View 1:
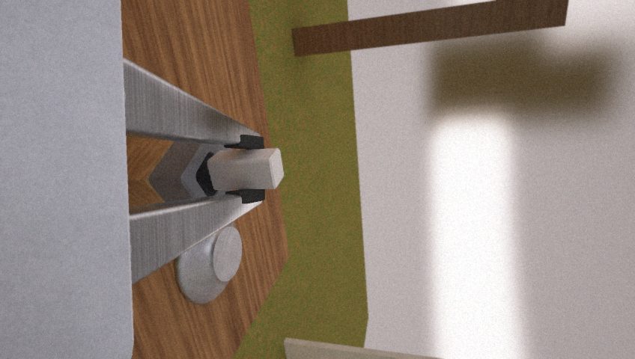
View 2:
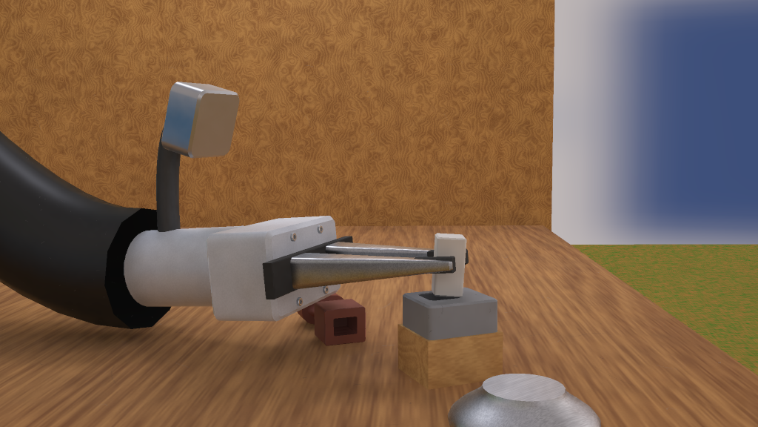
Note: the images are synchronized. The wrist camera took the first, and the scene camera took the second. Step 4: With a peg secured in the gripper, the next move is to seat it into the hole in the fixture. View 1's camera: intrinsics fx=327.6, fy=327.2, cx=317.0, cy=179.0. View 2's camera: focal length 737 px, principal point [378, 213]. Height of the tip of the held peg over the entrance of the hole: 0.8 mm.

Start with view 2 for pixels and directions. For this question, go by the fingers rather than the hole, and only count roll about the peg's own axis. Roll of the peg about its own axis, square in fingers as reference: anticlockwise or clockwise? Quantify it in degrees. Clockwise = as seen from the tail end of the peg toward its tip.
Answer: Anticlockwise, 23°
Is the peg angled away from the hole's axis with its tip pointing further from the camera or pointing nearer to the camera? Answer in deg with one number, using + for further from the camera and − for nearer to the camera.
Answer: 1
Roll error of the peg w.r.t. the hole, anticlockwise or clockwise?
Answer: Clockwise
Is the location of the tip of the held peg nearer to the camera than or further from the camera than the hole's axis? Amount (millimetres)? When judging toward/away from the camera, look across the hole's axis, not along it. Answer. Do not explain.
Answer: Further, 1.8 mm
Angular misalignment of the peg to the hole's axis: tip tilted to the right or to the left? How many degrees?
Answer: Left, 4°
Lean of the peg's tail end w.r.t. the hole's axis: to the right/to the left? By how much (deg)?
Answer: Right, 4°
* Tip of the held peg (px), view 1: [216, 169]
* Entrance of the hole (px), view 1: [211, 176]
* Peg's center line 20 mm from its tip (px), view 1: [254, 168]
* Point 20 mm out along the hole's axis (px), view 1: [248, 175]
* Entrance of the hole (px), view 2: [439, 295]
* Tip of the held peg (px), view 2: [446, 293]
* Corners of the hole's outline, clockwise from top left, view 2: [417, 294], [446, 291], [461, 297], [431, 300]
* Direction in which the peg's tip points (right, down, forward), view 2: [-0.06, 0.99, 0.13]
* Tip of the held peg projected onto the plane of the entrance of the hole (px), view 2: [446, 295]
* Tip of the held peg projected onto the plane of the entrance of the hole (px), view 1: [215, 169]
